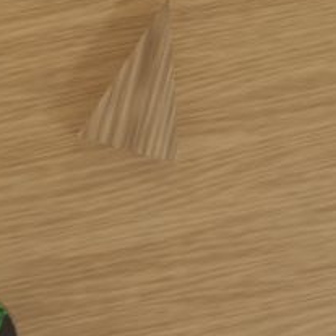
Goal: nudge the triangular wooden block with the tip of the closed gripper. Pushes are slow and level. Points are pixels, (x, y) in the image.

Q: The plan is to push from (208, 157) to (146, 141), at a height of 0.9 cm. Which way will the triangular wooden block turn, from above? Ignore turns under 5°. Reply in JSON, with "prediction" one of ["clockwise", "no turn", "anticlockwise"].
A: {"prediction": "clockwise"}
